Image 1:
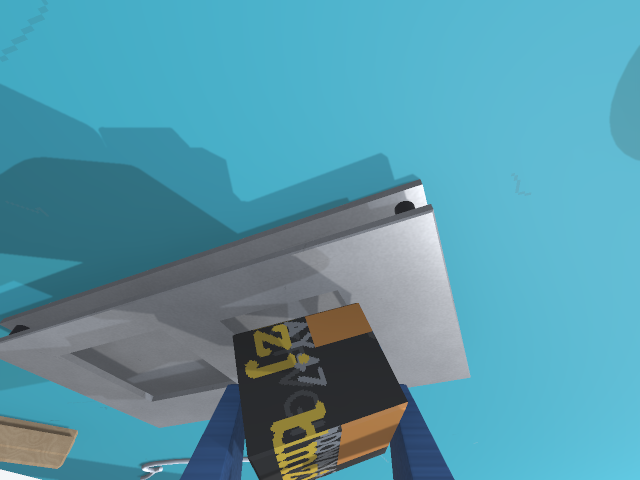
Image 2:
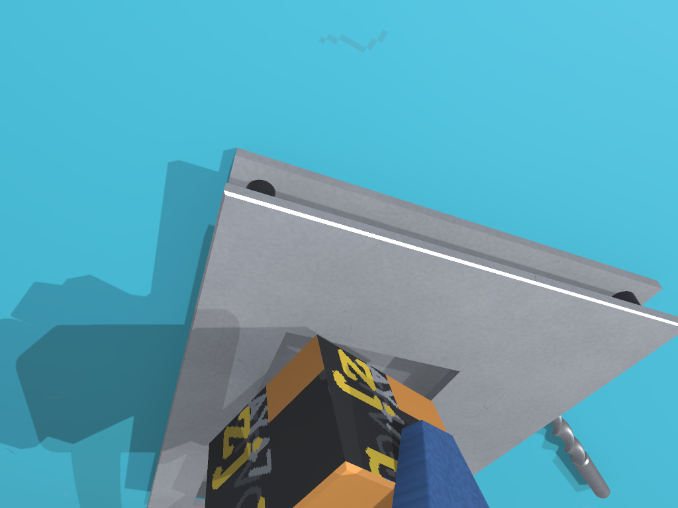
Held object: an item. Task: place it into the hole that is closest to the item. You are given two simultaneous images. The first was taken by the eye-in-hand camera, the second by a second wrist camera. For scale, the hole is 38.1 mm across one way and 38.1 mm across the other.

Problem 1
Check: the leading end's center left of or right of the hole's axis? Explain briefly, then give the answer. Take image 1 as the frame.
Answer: Leading end at [300, 349], hole at [303, 338]
Gap along the axis ≈ 6.8 mm
Pushed straight in, it lands at [301, 329]
Its miss has a component of 2.5 px left
Scale that way ≈ 3.15 px/mm
Offset = 2.5 / 3.15 = 0.8 mm
Answer: Left

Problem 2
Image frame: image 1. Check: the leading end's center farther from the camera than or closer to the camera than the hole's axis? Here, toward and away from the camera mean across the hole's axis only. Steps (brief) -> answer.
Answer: Image 1: leading end at [300, 349], hole at [303, 338]
Image 2: leading end at [324, 419], hole at [343, 398]
Let g be the gap along the axis, d the offset away from image 1's camera, and s the offset to the right in image 1
s ≈ -0.8 mm
In image 1 it looks 3.3 mm out along the axis: 0.87 g + 0.5 d = 3.3
In image 2 it looks -4.2 mm across the axis (right is positive): 0.68 d + 0.73 s = -4.2
Solving: g = 6.8 mm, d = -5.3 mm
Answer: Closer

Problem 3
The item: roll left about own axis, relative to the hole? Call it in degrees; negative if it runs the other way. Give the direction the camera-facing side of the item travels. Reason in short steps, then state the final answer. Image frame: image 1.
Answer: Across its leading end, its midline runs from [245, 365] to [351, 335]
Matched to the hole, that would run from [252, 374] to [348, 324]
So it's rolled about 23° right
Answer: -23

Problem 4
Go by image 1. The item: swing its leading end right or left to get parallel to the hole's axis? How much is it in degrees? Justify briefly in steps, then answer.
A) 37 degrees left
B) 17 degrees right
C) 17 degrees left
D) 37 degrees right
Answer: Leading end at [300, 349]
20 mm back along its center line: [320, 420]
If it were straight, that would be at [296, 424]
The difference has a component of 23.7 px right
At about 3.99 px/mm, that's 23.7 / 3.99 = 5.9 mm
Its back end leans asin(5.9 / 20) = 17° that way, so its leading end points left
Answer: B

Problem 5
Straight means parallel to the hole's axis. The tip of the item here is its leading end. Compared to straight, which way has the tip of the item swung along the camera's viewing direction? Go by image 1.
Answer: Away from the camera
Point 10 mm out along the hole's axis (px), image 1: [302, 368]
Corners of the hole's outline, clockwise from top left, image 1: [219, 320], [337, 290], [376, 353], [278, 372]
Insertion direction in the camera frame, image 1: [0.00, -0.68, 0.73]
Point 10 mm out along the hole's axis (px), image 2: [343, 441]
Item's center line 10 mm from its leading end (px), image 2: [332, 460]
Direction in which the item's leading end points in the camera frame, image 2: [-0.19, -0.48, 0.85]
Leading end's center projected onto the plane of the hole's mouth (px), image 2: [325, 390]

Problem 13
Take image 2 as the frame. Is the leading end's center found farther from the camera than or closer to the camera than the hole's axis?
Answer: Closer

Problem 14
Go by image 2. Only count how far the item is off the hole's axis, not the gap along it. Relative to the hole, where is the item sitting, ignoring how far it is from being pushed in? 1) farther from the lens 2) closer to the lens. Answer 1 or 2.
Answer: 2
